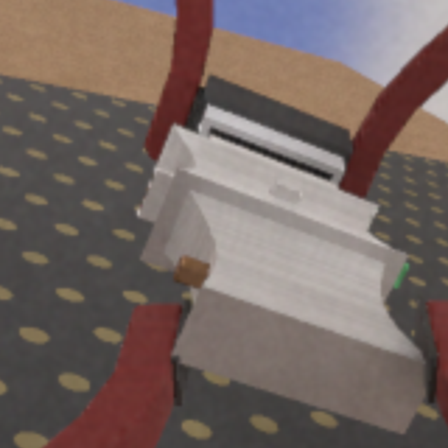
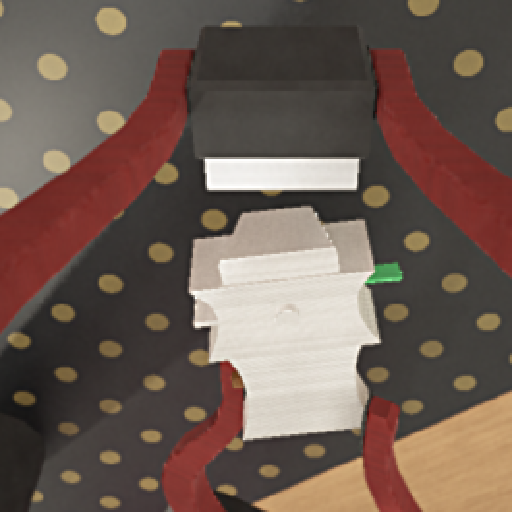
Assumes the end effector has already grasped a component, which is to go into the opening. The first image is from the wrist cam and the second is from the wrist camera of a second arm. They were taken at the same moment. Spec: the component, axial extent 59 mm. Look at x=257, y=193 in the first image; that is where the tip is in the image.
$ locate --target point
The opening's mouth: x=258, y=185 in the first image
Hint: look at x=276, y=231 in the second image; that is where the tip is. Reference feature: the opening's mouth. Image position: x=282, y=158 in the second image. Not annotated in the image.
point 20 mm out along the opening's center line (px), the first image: x=254, y=226
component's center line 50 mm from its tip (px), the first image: x=297, y=328
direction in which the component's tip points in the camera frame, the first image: [-0.14, -0.46, 0.87]
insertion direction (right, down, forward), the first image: [0.00, -0.48, 0.88]
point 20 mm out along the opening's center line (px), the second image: x=282, y=232
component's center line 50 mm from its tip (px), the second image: x=302, y=389
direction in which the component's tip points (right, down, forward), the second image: [-0.12, -0.85, -0.51]
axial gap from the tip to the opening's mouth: 15.5 mm
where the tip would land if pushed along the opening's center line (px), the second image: x=276, y=172
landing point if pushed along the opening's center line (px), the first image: x=260, y=163
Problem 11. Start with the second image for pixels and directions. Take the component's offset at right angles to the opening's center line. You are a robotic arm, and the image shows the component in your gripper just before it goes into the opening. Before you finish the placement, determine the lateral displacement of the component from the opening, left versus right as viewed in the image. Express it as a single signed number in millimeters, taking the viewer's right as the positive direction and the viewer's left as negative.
-1.2 mm
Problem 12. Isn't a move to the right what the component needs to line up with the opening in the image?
Yes
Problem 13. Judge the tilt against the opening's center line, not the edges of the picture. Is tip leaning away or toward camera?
away
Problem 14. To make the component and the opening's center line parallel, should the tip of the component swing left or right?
right
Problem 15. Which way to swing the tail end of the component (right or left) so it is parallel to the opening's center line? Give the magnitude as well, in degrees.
left, 7°
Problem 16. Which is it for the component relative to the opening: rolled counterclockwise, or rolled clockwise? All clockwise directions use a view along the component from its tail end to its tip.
clockwise
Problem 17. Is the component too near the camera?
Yes
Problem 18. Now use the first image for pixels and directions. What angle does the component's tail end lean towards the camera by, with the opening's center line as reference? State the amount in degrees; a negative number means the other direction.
+1
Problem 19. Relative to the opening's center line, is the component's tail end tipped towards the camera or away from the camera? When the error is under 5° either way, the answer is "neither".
neither
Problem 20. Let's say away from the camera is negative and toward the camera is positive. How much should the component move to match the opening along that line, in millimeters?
-4.2 mm
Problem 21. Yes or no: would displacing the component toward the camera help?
No
